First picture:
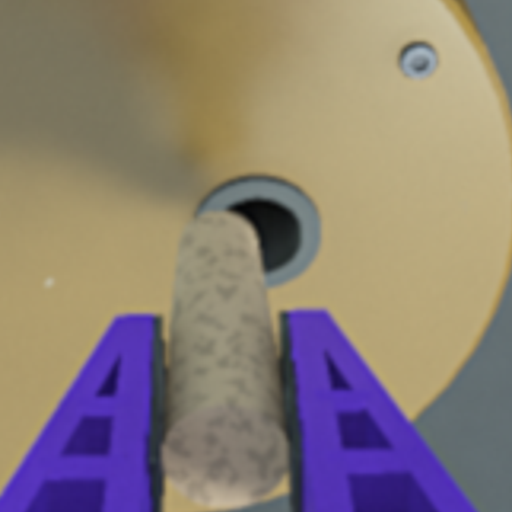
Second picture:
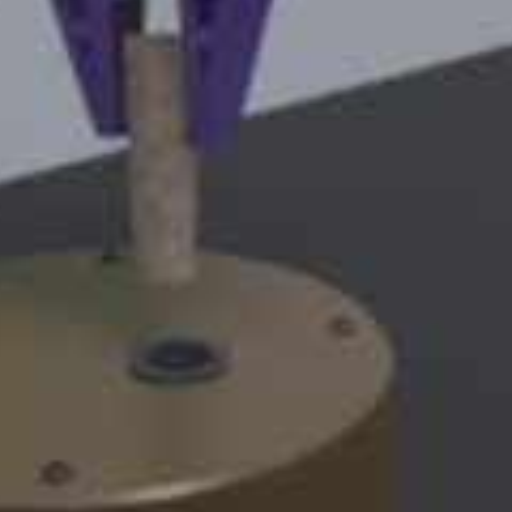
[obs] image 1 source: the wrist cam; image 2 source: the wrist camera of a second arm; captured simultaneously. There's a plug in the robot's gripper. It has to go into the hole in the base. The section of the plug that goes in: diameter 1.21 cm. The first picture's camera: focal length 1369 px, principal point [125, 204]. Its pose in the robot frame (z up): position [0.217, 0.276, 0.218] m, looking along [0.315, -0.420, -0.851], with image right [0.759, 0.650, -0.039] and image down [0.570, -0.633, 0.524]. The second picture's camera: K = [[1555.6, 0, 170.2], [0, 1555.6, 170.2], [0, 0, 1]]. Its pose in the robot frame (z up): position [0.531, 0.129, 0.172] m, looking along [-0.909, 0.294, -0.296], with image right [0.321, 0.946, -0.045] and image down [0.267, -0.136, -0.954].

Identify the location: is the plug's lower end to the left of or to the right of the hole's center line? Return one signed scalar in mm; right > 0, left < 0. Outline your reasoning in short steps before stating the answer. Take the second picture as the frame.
Leading end at [164, 275], hole at [177, 356]
Gap along the axis ≈ 12.0 mm
Pushed straight in, it lands at [167, 338]
Its miss has a component of 9.2 px left
Scale that way ≈ 5.63 px/mm
Offset = 9.2 / 5.63 = 1.6 mm
=> -1.6
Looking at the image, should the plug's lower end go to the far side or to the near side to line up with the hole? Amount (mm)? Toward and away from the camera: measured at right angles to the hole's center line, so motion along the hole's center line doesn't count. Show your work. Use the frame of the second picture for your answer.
The second picture: leading end at [164, 275], hole at [177, 356]
The first picture: leading end at [217, 245], hole at [256, 236]
Let g be the gap along the axis, d the offset away from the second picture's camera, and s the offset to the right in the second picture
s ≈ -1.6 mm
In the second picture it looks 14.4 mm out along the axis: 0.91 g + 0.41 d = 14.4
In the first picture it looks 0.8 mm out along the axis: 0.54 g - 0.76 d - 0.36 s = 0.8
Solving: g = 12.1 mm, d = 8.3 mm
=> 8.3 mm to the near side
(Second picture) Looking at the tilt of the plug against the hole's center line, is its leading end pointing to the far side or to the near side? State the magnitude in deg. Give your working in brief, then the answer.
If it were straight, the plug would be seen about 69° from end-on
It's seen about 72° from end-on
Its rear end leans 72 - 69 = 3° to the far side, so its leading end points to the near side
=> 3 degrees to the near side
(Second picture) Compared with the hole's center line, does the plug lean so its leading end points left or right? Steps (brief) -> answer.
Leading end at [164, 275]
30 mm back along its center line: [162, 110]
If it were straight, that would be at [156, 113]
The difference has a component of 5.7 px right
At about 5.79 px/mm, that's 5.7 / 5.79 = 1.0 mm
Its rear end leans asin(1.0 / 30) = 2° that way, so its leading end points left
=> left
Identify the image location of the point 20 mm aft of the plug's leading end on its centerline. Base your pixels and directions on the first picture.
[220, 332]
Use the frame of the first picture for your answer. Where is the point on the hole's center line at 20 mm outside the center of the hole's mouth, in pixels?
[263, 324]
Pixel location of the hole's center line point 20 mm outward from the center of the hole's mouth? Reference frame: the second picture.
[172, 249]
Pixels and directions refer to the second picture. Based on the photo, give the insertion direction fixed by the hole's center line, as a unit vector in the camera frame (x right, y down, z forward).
[0.04, 0.95, 0.30]
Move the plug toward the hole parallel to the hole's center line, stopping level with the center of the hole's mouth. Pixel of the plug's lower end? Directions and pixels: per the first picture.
[216, 196]
